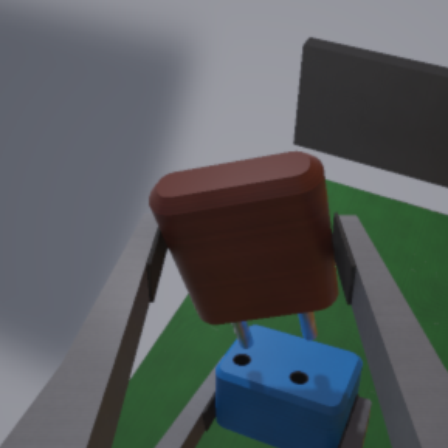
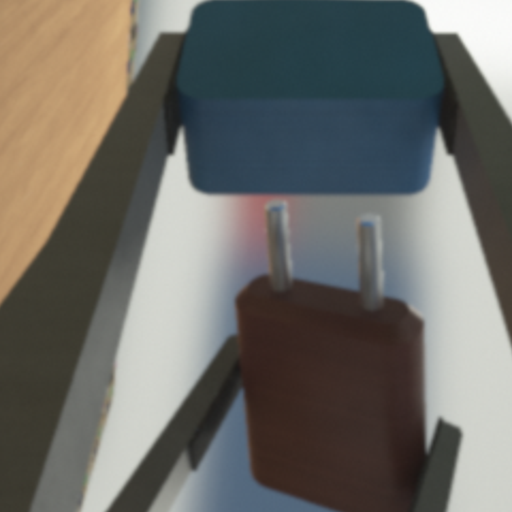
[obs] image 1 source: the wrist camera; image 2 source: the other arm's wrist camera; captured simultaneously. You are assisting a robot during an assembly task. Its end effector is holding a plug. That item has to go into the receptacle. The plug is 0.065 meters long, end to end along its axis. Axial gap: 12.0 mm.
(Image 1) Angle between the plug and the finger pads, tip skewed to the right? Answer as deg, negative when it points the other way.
12

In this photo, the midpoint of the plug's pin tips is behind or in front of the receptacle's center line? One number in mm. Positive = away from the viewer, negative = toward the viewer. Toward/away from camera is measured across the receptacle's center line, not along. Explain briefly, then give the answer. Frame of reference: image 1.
Image 1: tip at (278, 339), receptacle at (269, 368)
Image 2: tip at (320, 210), receptacle at (334, 164)
Let g be the gap along the axis, d the offset away from image 1's camera, and s the offset to the right in image 1
s ≈ 2.1 mm
In image 1 it looks 8.5 mm out along the axis: 0.75 g + 0.66 d - 0.01 s = 8.5
In image 2 it looks 8.6 mm out along the axis: 0.72 g - 0.67 d - 0.2 s = 8.6
Solving: g = 11.9 mm, d = -0.6 mm
Answer: -0.6

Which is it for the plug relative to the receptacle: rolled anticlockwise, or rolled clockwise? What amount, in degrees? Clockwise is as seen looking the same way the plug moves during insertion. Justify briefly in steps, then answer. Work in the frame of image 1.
Across its tip, its midline runs from (240, 344) to (317, 334)
Matched to the receptacle, that would run from (243, 330) to (315, 348)
So it's rolled about 25° anticlockwise
Answer: 25° anticlockwise

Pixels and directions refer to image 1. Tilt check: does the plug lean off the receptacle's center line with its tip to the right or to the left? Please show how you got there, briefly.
Tip at (278, 339)
50 mm back along its center line: (245, 222)
If it were straight, that would be at (286, 182)
The difference has a component of 37.7 px to the left
At about 4.15 px/mm, that's 37.7 / 4.15 = 9.1 mm
Its rear end leans asin(9.1 / 50) = 10° that way, so its tip points to the right
Answer: Right

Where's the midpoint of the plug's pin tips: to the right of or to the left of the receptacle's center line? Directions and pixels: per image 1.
Right

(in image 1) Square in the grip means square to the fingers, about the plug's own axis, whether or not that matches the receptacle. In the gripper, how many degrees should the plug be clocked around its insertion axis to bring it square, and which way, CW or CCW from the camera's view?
2° CW

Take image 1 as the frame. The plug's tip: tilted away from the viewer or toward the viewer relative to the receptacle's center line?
Away

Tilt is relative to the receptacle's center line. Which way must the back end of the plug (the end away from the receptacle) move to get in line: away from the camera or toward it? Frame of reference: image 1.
Away from the camera
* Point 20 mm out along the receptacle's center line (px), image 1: (272, 315)
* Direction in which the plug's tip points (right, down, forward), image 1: [0.20, 0.67, 0.72]
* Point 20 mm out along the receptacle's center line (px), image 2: (331, 239)
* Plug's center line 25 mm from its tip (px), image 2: (327, 327)
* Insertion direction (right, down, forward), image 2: [0.00, -0.80, -0.59]
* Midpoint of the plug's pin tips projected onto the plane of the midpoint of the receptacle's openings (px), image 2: (321, 163)
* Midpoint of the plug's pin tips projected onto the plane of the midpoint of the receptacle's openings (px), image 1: (276, 370)
